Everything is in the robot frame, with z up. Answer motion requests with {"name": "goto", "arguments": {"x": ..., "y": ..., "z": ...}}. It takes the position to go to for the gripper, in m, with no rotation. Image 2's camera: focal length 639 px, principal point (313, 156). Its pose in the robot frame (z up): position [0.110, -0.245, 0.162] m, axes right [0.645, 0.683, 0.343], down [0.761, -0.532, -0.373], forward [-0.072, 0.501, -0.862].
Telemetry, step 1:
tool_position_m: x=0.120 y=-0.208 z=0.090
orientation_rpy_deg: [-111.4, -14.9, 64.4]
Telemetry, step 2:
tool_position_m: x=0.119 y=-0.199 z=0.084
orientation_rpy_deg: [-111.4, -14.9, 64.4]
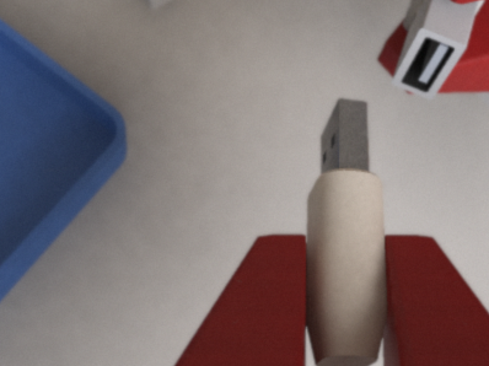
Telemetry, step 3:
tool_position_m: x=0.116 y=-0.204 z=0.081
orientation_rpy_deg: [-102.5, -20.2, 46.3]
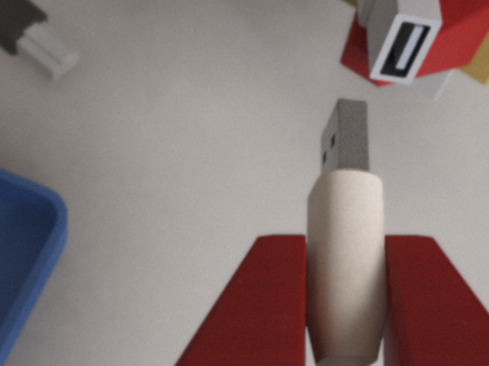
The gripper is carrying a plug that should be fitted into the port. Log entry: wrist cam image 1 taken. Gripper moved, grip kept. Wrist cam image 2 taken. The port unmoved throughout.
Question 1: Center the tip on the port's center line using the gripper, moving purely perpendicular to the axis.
{"name": "goto", "arguments": {"x": 0.122, "y": -0.197, "z": 0.087}}
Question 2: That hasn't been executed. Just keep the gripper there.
{"name": "goto", "arguments": {"x": 0.116, "y": -0.204, "z": 0.081}}
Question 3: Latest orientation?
[-102.5, -20.2, 46.3]
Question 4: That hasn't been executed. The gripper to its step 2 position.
{"name": "goto", "arguments": {"x": 0.119, "y": -0.199, "z": 0.084}}
